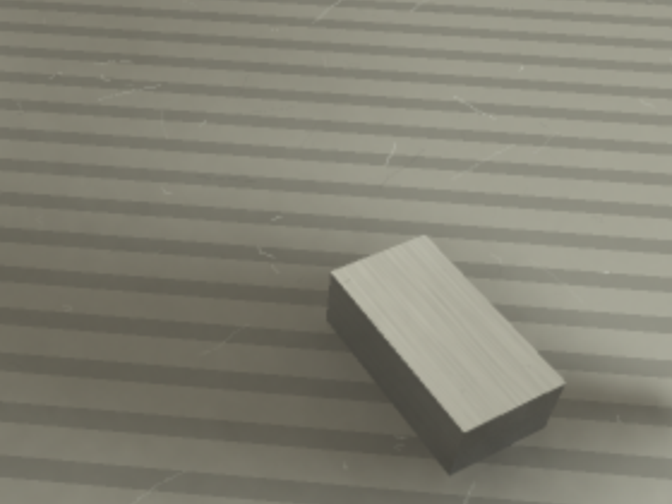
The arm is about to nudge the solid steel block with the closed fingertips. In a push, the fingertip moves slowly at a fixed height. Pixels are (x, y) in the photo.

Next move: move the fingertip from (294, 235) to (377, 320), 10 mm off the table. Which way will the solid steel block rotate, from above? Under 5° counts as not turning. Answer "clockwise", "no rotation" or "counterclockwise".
counterclockwise
